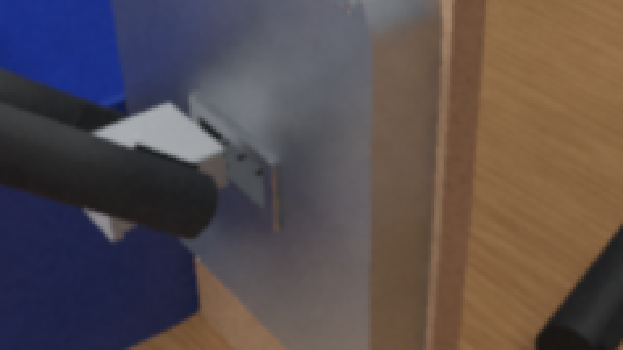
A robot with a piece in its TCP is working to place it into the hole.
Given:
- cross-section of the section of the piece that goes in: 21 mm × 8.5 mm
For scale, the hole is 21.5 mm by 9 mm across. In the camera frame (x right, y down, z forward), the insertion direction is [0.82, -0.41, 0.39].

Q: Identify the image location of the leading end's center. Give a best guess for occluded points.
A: (198,142)

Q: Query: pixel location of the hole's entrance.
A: (230,161)

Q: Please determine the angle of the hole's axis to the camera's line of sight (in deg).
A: 66.7 degrees

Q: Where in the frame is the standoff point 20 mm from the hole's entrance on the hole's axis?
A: (133,203)

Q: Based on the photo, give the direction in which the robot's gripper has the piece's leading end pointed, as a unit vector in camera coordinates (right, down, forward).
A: [0.82, -0.41, 0.39]

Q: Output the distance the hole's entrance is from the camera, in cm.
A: 20.0 cm

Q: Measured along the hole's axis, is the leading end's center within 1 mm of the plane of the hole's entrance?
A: Yes

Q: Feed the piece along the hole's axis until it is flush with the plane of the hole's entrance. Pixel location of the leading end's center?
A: (199,142)

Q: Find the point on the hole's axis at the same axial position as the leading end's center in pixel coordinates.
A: (230,161)

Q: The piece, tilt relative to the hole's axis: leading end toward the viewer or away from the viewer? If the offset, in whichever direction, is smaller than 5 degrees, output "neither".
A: neither

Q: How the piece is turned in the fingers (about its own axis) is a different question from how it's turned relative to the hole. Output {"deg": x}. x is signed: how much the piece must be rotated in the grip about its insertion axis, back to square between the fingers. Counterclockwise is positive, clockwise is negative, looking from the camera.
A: {"deg": 6.5}

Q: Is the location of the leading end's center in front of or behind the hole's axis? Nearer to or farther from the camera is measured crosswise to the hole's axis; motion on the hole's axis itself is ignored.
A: Behind

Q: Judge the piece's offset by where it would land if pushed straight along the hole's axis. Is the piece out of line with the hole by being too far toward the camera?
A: No

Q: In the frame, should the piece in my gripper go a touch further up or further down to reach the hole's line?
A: down
